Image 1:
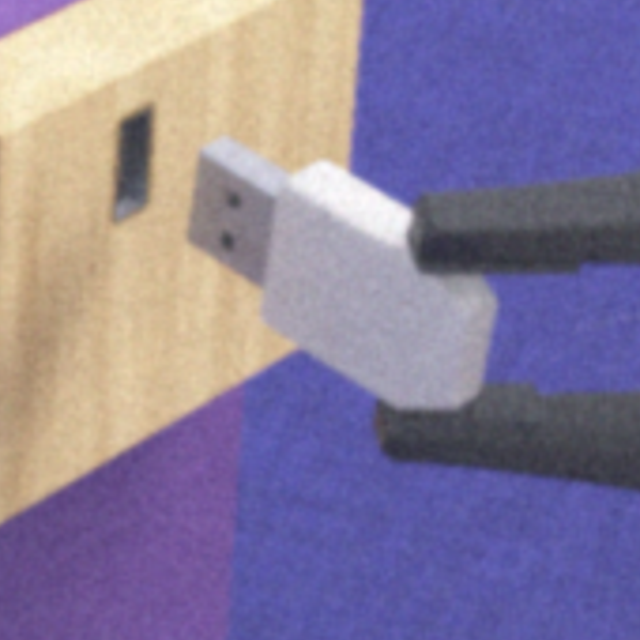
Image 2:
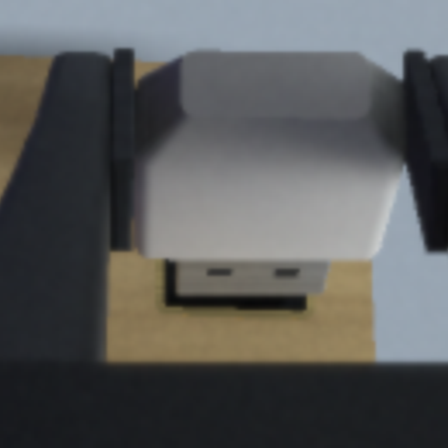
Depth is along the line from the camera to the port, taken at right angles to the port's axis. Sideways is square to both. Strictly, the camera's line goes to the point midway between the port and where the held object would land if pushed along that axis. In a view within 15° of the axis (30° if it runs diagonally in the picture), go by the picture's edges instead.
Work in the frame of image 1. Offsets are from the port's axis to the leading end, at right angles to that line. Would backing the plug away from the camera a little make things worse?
Yes
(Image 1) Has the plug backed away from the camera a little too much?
Yes
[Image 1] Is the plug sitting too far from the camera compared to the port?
Yes
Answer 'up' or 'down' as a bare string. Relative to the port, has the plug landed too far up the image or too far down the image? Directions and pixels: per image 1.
up
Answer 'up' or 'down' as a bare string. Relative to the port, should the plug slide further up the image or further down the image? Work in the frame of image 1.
down
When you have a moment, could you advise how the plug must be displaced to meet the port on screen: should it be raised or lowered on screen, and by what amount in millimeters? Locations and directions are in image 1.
Lowered, 1 mm
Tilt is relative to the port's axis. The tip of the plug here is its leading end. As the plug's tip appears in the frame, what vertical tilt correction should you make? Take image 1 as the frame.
Tip tilted down
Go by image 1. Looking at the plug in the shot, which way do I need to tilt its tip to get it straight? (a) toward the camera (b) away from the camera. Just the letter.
b
